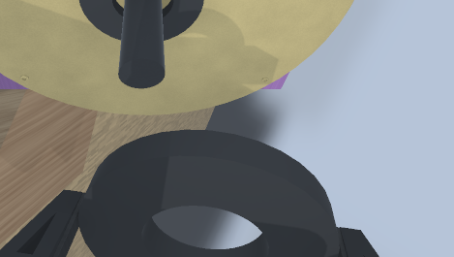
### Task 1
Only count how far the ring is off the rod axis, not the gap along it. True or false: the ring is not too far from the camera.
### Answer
True
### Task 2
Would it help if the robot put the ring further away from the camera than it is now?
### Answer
Yes
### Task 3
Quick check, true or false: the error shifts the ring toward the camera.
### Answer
True
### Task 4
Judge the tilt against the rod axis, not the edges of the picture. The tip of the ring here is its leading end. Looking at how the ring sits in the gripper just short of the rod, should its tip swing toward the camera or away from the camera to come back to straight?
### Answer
Its tip should swing 13° toward the camera.
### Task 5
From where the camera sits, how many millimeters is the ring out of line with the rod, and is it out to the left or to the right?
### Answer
17.1 mm, to the right
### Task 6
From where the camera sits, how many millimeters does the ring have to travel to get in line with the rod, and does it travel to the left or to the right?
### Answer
17.1 mm, to the left
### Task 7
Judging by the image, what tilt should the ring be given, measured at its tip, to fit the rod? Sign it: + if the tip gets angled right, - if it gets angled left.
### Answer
-14°
